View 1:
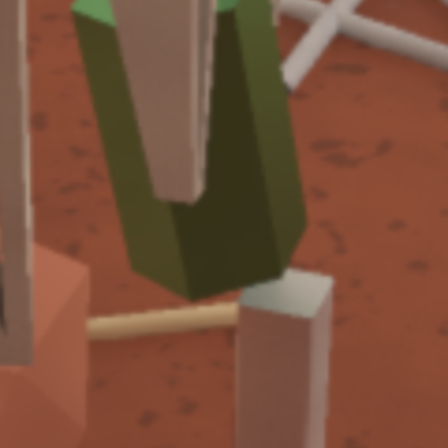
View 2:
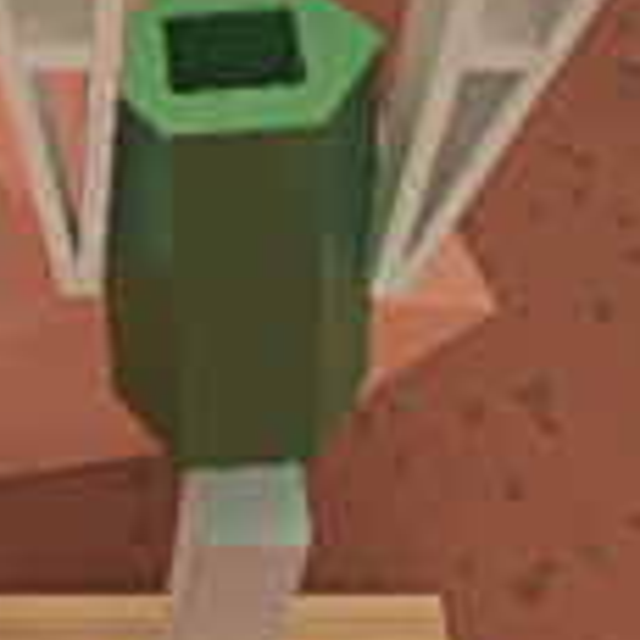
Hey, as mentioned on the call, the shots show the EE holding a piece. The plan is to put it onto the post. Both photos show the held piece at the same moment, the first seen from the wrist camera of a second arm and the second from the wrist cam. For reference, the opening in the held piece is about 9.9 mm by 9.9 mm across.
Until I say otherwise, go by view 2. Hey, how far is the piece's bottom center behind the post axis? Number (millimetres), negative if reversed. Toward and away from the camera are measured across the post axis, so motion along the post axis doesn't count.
8
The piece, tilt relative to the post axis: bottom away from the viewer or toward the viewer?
Toward
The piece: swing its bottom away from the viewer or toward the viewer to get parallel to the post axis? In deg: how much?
Away, 7.2°
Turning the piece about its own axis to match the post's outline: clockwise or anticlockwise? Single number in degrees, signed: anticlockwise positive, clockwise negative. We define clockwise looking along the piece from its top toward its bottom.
0.0
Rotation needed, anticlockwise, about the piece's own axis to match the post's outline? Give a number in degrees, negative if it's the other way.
0.0
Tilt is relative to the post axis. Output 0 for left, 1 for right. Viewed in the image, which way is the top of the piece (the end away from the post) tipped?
0
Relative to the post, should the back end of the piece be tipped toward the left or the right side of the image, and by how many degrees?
Toward the right side, 7.9 degrees
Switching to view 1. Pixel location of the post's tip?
(285, 290)
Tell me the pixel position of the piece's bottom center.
(220, 249)
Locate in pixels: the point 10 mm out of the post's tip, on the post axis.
(288, 218)
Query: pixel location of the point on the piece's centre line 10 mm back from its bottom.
(206, 179)
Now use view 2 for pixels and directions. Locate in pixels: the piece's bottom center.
(239, 386)
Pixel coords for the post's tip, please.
(248, 495)
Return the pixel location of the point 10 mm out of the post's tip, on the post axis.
(262, 429)
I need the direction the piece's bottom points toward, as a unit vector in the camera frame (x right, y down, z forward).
[0.10, 0.75, 0.66]
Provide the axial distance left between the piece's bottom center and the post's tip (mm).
4 mm
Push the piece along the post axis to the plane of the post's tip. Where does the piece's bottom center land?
(234, 415)
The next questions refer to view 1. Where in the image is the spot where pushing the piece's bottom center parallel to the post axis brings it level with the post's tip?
(219, 280)
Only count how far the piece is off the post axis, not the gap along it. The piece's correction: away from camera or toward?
Toward the camera.
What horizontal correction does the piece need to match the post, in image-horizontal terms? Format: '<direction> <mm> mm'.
right 8 mm
